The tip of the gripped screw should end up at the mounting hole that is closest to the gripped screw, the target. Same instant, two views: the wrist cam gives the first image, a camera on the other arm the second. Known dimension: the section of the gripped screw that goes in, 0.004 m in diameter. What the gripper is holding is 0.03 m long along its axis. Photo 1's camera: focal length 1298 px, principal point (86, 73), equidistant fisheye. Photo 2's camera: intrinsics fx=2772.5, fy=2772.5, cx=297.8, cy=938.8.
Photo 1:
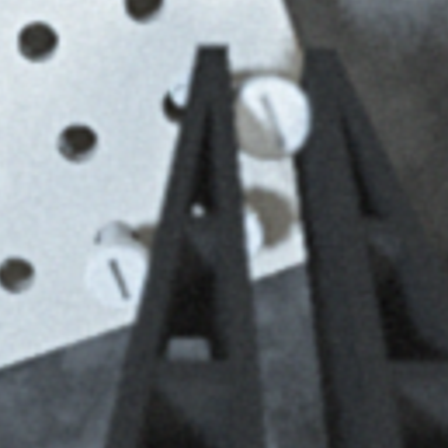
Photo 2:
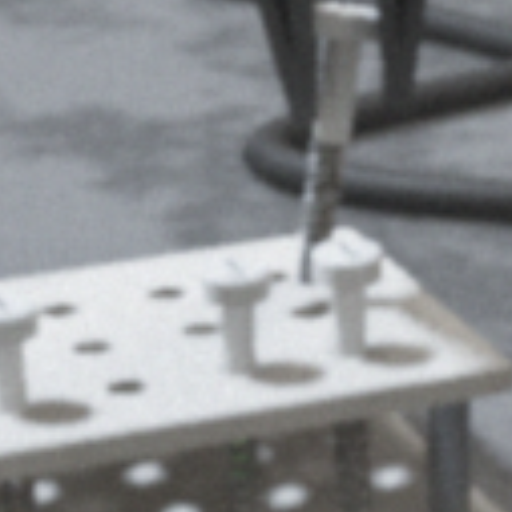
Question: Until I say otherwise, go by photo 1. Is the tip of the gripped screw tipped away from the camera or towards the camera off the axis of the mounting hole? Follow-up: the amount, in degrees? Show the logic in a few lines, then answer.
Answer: Tip at (186, 88)
20 mm back along its center line: (240, 107)
If it were straight, that would be at (205, 145)
The difference has a component of 23.6 px towards the camera
At about 9.78 px/mm, that's 23.6 / 9.78 = 2.4 mm
Its back end leans asin(2.4 / 20) = 7° that way, so its tip points away from the camera
So: 7 degrees away

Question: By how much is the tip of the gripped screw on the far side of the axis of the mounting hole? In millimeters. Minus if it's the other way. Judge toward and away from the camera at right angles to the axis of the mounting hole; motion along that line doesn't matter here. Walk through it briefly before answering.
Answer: Photo 1: tip at (186, 88), mounting hole at (182, 105)
Photo 2: tip at (310, 284), mounting hole at (309, 312)
Let g be the gap along the axis, d the offset away from photo 1's camera, and s the offset to the right in photo 1
s ≈ 1.0 mm
In photo 1 it looks -1.7 mm out along the axis: 0.3 g + 0.95 d - 0.01 s = -1.7
In photo 2 it looks 3.0 mm out along the axis: 0.94 g - 0.33 d + 0.1 s = 3.0
Solving: g = 2.2 mm, d = -2.5 mm
So: -2.5

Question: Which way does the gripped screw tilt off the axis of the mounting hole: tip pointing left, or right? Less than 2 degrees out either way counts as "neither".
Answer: left

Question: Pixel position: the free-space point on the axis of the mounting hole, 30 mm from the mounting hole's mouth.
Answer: (210, 201)

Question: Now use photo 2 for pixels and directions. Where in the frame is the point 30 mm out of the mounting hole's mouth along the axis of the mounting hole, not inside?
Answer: (300, 42)

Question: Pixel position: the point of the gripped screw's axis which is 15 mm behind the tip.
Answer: (329, 149)

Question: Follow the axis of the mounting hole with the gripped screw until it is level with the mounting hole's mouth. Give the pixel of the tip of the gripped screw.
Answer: (311, 303)

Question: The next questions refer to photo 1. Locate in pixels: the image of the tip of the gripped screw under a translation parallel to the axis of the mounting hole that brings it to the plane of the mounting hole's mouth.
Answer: (184, 82)

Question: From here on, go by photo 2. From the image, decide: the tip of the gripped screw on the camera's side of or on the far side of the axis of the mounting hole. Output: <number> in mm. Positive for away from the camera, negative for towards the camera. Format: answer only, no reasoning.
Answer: +2.7
